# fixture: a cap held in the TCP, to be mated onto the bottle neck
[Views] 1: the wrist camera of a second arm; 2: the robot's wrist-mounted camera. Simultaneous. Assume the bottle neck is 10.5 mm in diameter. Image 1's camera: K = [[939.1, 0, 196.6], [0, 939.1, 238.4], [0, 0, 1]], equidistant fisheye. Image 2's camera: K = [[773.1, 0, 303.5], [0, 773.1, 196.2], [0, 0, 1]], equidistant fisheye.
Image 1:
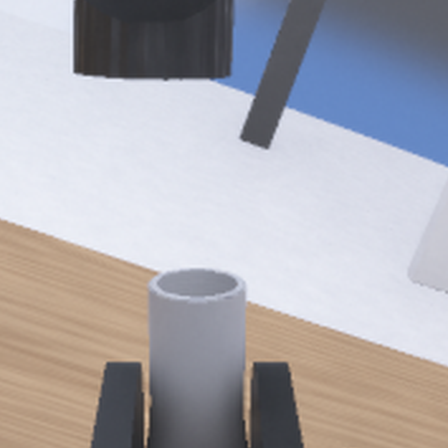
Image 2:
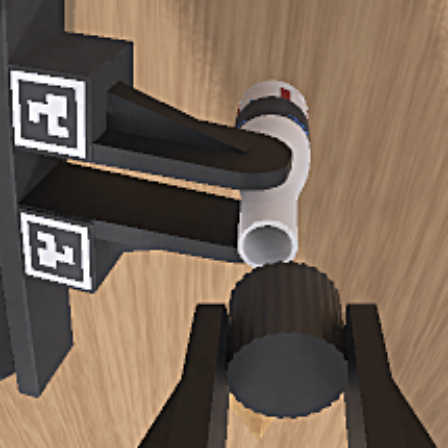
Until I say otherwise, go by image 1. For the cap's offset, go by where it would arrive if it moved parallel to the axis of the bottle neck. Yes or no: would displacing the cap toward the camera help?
Yes
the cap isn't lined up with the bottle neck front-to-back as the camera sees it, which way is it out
back, away from the camera
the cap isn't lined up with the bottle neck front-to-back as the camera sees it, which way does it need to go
forward, toward the camera
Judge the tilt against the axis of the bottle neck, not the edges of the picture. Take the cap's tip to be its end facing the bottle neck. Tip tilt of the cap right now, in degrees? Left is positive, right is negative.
+2°
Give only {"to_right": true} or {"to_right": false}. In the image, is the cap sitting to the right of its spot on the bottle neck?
{"to_right": false}
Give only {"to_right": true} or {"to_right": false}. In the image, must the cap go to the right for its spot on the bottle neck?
{"to_right": true}
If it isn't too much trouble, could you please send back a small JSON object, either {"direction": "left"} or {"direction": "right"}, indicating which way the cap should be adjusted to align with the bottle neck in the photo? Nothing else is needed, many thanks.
{"direction": "right"}
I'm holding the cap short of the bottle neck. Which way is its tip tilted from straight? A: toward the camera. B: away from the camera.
A
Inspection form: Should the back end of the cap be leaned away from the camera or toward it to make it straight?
The back end should be leaned 2° toward the camera.
